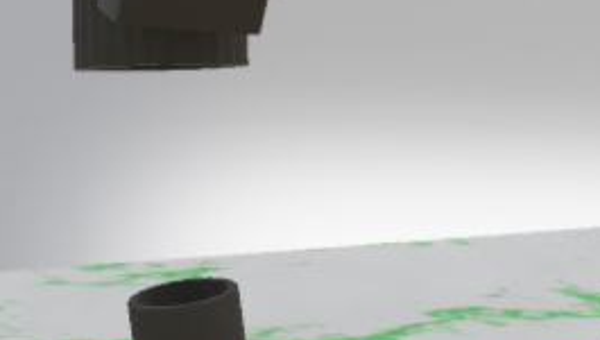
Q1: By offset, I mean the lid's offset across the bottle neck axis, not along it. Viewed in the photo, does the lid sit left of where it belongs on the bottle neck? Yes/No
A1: No
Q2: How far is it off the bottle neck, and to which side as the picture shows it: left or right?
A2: 1.0 mm to the right
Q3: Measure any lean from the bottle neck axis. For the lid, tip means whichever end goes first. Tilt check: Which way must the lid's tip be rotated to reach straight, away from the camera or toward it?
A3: The tip must be rotated 12° away from the camera.
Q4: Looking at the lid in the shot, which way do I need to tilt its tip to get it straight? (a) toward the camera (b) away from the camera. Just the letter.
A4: b
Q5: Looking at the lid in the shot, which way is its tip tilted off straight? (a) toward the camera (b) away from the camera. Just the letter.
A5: a
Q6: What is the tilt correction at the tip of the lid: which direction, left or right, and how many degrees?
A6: Right, 6°
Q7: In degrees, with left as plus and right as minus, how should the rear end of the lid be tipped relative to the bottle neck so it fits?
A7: +6°
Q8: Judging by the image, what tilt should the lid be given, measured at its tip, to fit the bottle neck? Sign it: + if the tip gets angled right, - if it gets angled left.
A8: 6°
